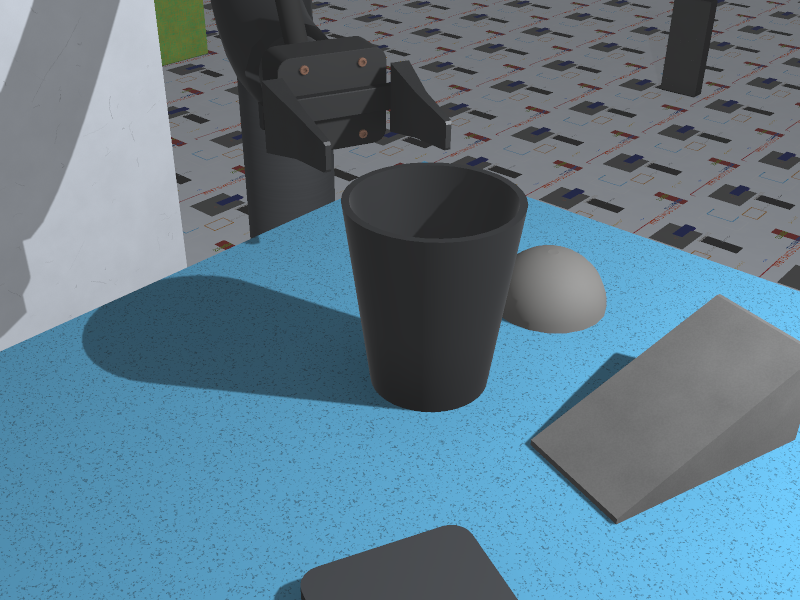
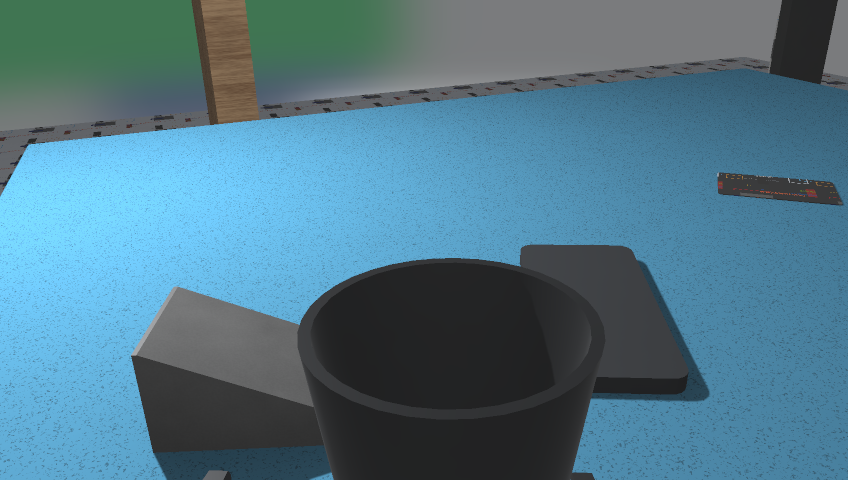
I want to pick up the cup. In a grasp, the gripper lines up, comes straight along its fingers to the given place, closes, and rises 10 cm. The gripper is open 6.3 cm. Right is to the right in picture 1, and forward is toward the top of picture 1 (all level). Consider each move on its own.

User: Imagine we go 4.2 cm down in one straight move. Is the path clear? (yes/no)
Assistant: yes

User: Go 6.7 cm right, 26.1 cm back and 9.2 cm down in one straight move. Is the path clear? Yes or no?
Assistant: No
